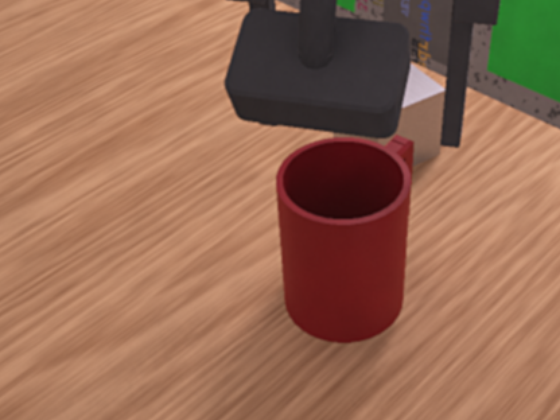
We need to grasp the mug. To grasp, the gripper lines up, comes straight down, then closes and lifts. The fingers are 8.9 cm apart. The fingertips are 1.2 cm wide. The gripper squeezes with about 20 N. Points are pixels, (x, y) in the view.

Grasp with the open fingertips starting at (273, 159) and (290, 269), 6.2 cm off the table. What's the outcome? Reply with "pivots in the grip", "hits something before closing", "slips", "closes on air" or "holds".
slips
